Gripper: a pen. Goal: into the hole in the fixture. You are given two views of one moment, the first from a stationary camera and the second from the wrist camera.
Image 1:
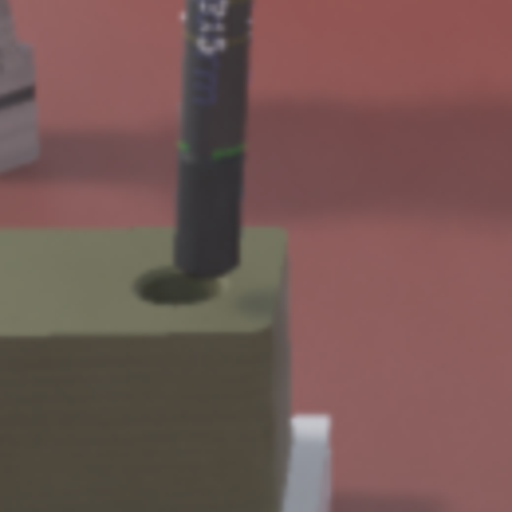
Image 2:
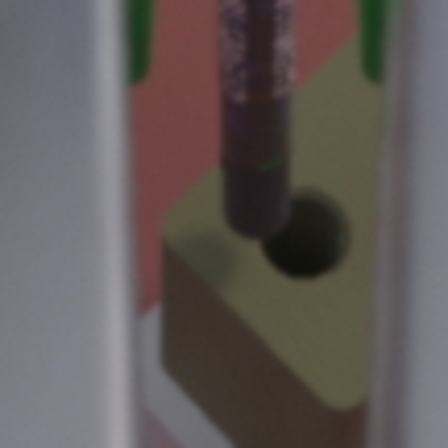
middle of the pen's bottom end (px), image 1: (206, 269)
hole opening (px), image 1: (180, 284)
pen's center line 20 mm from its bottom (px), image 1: (214, 101)
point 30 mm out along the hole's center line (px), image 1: (172, 35)
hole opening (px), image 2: (301, 233)
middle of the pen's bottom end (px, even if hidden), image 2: (255, 210)
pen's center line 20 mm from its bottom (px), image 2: (255, 108)
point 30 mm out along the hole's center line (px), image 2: (317, 62)
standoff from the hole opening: 3.6 mm
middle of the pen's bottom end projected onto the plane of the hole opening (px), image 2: (254, 229)
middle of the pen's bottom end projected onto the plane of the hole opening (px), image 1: (207, 299)
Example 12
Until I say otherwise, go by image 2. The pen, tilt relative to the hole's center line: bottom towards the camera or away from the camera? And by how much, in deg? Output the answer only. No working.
4° away
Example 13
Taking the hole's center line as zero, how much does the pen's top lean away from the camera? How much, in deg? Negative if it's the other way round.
-4
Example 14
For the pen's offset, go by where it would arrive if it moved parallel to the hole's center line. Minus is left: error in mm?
-5.1 mm
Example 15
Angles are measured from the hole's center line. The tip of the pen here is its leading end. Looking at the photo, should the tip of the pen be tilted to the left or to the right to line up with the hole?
To the left.
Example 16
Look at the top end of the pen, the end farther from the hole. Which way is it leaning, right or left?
Left
